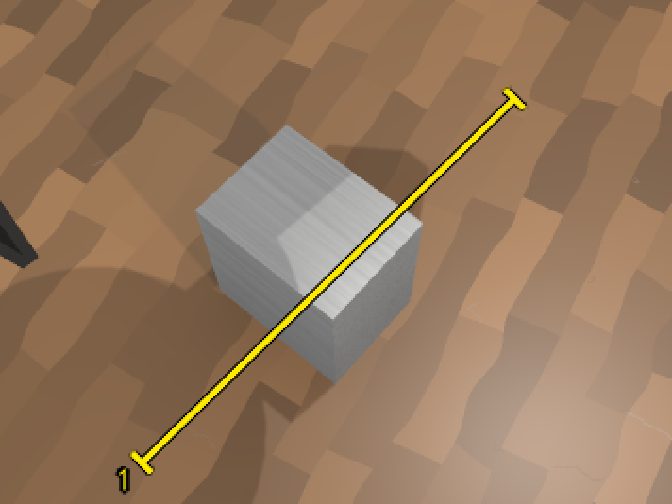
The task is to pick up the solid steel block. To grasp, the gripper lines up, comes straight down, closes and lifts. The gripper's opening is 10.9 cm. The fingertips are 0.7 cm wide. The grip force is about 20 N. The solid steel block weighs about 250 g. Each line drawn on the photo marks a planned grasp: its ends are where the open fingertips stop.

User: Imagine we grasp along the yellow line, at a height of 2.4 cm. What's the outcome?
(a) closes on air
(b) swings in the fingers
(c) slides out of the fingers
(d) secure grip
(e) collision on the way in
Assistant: d
